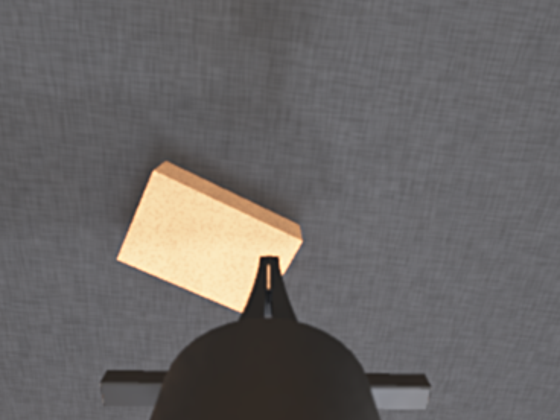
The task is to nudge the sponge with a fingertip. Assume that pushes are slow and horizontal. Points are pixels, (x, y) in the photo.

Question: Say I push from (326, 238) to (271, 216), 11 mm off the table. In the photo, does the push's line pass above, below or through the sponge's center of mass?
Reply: Above it

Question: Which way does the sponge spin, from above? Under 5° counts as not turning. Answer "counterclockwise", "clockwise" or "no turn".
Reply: counterclockwise
